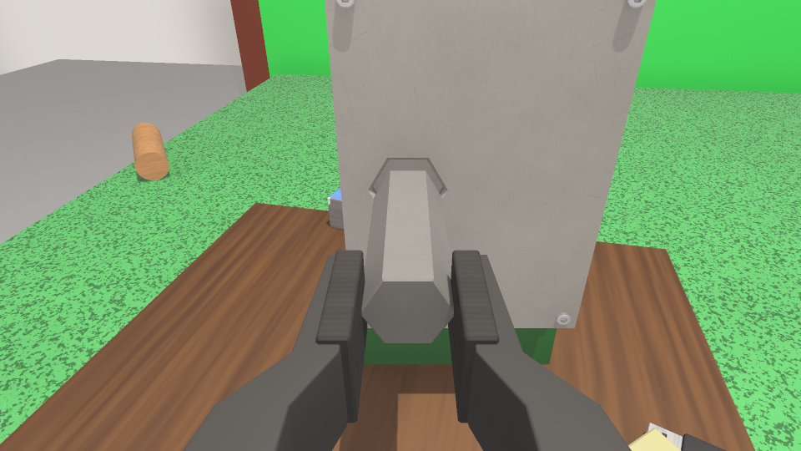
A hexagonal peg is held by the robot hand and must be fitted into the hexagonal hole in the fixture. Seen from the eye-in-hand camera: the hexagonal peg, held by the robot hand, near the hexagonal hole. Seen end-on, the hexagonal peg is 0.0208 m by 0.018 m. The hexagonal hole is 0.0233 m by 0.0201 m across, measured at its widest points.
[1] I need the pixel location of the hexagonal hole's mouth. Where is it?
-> (407, 190)

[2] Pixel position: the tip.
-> (407, 197)

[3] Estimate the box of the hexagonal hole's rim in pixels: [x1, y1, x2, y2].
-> [373, 161, 442, 217]

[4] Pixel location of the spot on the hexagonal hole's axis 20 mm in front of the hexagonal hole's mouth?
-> (407, 222)

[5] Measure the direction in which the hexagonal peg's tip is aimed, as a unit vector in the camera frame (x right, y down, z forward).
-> [0.00, -0.52, 0.85]

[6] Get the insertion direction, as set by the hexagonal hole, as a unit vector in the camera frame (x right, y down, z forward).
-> [0.00, -0.52, 0.86]

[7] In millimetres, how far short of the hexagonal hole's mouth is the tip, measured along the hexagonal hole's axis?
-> 6.6 mm

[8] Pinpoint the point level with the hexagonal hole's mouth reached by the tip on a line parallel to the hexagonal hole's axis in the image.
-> (407, 187)

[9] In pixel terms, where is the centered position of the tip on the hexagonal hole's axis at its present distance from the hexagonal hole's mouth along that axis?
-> (407, 200)

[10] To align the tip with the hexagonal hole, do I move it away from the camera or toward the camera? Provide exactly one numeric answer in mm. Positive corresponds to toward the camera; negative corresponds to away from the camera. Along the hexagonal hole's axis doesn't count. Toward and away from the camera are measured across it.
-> -1.0
